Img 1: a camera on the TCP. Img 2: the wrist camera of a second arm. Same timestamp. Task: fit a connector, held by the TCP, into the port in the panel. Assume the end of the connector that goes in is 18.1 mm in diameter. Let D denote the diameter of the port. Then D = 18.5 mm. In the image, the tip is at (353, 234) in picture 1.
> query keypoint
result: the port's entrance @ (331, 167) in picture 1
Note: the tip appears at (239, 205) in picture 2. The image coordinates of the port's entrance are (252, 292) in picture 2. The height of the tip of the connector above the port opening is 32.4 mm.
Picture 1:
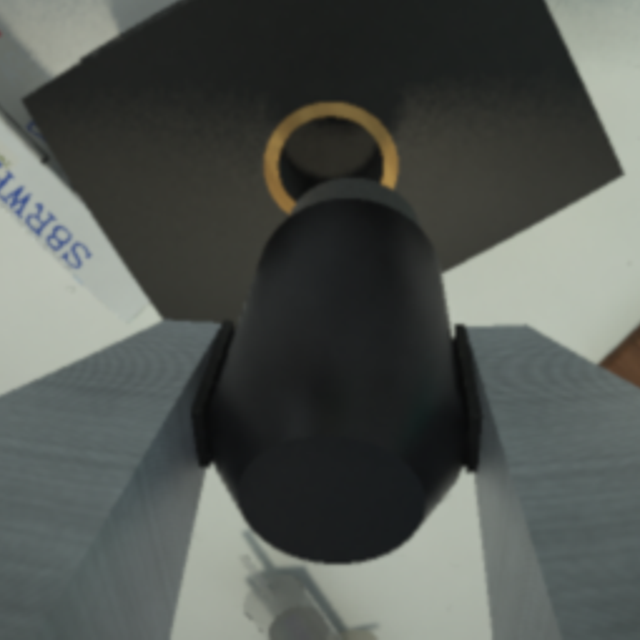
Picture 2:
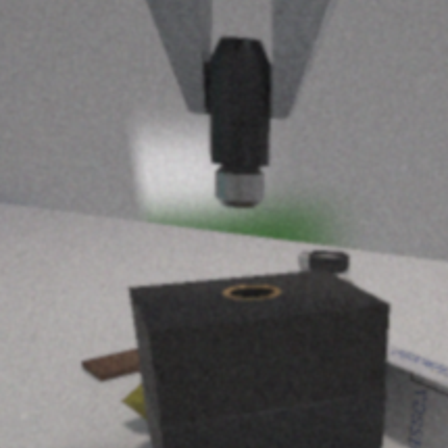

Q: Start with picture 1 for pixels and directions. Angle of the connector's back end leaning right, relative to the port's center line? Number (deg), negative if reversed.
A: -4
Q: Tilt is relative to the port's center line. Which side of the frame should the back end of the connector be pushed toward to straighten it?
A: Right
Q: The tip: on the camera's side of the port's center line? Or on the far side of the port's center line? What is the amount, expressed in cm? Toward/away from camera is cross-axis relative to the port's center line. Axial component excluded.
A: camera's side, 0.15 cm
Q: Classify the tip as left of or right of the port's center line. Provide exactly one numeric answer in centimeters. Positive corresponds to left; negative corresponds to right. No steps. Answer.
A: -0.29
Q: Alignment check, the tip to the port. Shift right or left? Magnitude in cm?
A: left, 0.29 cm
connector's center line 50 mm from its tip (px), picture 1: (332, 495)
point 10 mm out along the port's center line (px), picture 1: (331, 187)
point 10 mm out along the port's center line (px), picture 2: (250, 266)
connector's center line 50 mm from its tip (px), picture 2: (240, 43)
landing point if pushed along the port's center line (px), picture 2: (244, 292)
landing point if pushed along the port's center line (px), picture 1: (347, 158)
